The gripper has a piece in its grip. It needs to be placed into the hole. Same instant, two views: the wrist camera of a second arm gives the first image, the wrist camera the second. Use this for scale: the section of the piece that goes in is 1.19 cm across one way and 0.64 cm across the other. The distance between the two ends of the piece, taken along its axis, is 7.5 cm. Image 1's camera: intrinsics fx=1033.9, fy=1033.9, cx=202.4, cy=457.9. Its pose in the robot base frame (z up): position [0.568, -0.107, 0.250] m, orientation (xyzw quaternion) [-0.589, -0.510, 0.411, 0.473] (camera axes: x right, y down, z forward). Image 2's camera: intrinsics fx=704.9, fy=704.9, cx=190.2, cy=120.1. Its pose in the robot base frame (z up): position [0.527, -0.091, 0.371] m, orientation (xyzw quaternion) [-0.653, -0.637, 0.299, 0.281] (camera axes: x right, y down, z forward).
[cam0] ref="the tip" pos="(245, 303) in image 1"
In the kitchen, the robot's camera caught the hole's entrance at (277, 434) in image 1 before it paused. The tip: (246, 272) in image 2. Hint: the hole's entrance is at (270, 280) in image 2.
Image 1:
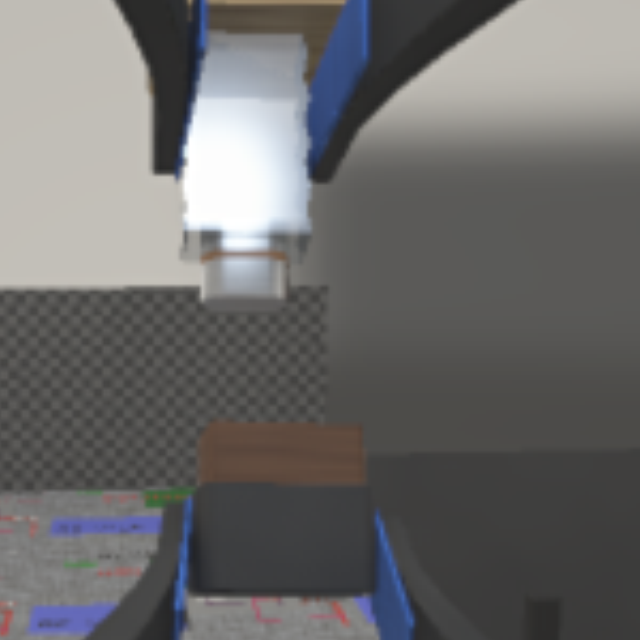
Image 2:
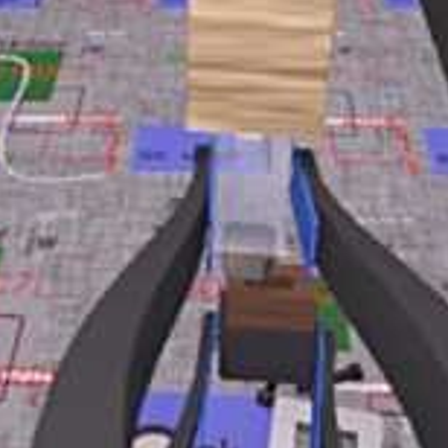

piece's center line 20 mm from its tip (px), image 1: (243, 165)
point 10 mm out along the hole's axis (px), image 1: (276, 369)
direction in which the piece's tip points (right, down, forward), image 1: [0.00, 0.98, -0.20]
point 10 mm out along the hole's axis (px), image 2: (272, 246)
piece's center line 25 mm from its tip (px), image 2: (252, 169)
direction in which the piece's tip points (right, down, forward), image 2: [-0.02, 0.95, 0.31]
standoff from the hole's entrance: 14 mm
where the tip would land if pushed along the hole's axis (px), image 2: (243, 324)
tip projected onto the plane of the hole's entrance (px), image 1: (245, 404)
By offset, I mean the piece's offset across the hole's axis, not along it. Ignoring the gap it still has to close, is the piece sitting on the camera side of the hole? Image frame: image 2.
Yes
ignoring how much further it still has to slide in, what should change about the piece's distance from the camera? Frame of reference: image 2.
make it farther
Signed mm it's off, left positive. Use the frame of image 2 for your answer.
6 mm
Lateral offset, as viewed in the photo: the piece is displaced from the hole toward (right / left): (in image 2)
Left
